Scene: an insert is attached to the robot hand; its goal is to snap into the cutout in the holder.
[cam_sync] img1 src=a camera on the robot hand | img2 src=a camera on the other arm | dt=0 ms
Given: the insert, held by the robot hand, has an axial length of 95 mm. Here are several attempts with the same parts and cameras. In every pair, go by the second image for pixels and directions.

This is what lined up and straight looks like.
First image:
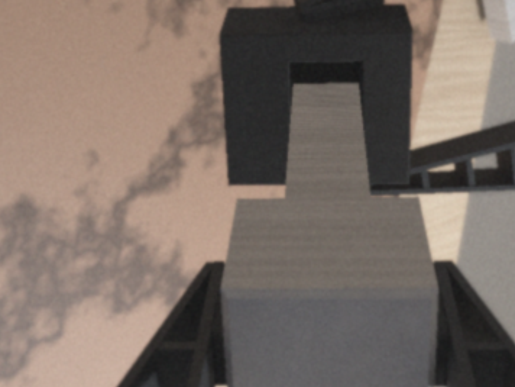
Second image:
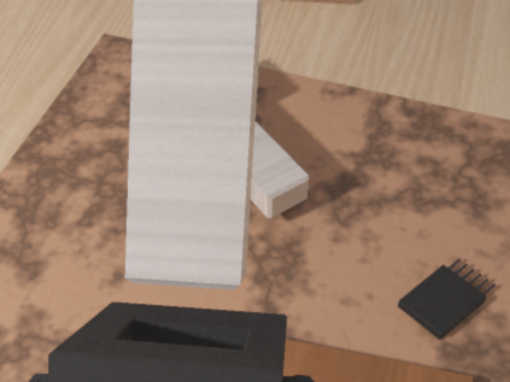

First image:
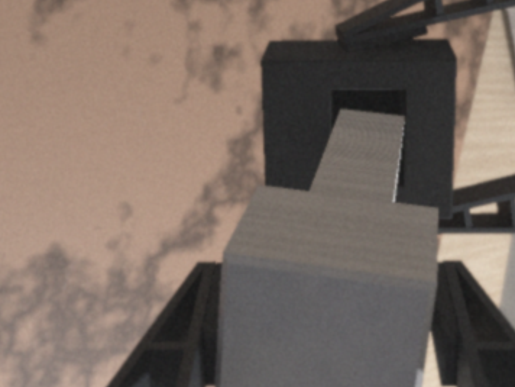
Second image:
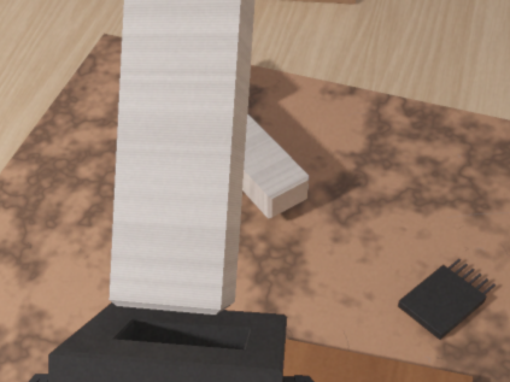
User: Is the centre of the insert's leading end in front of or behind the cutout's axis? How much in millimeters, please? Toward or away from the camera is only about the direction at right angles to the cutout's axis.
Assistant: 0 mm
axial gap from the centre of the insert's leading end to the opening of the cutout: 5 mm

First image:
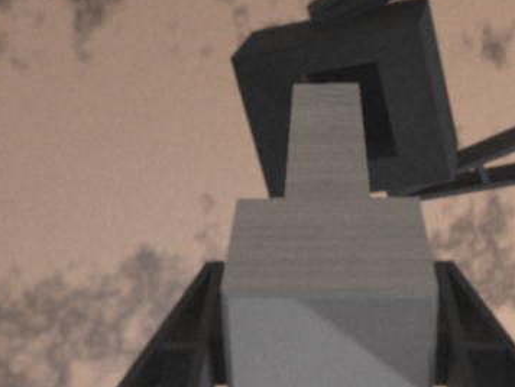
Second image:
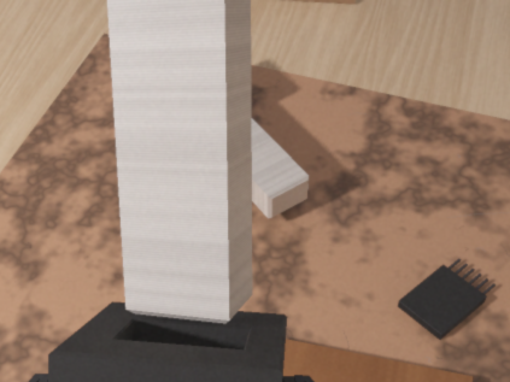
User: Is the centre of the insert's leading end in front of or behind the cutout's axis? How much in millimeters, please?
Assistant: behind, 5 mm
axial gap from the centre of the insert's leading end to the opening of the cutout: 4 mm

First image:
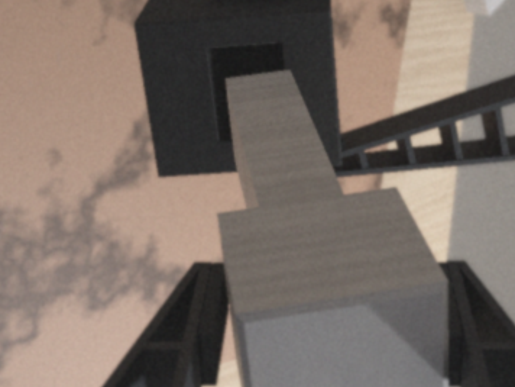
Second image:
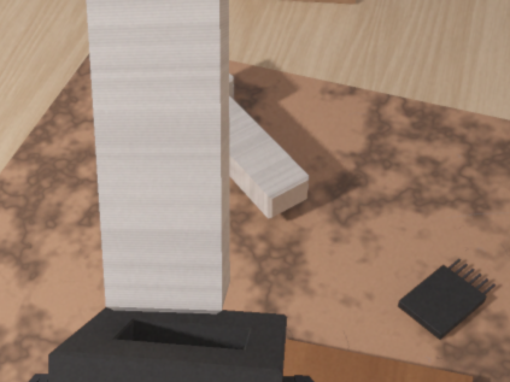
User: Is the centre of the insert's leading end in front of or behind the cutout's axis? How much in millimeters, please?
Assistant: in front, 3 mm
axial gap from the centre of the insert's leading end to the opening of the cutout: 7 mm

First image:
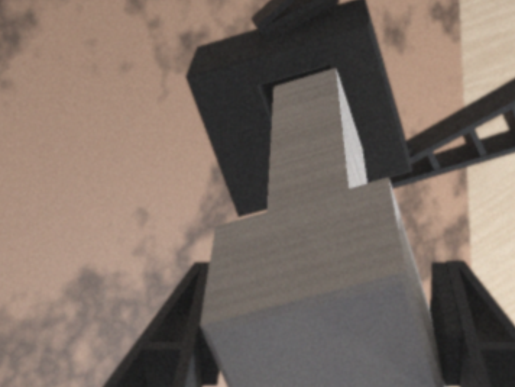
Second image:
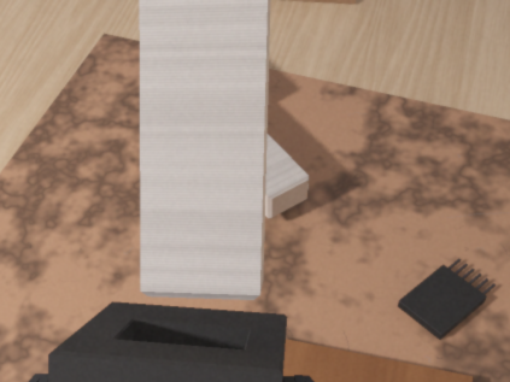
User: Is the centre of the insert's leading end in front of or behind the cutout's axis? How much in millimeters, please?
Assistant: in front, 4 mm
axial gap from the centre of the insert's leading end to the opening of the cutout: 9 mm

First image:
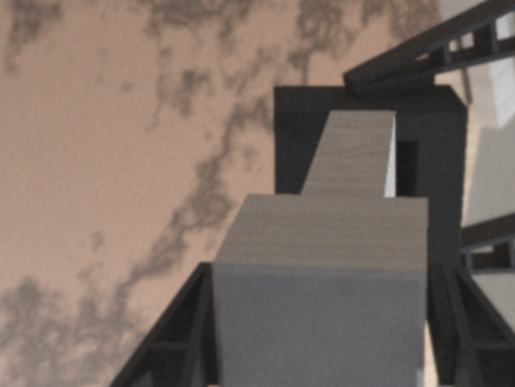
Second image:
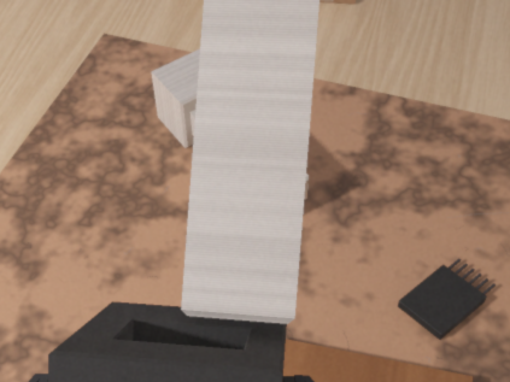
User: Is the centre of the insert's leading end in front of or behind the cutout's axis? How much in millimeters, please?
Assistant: behind, 3 mm
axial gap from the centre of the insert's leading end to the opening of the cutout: 3 mm
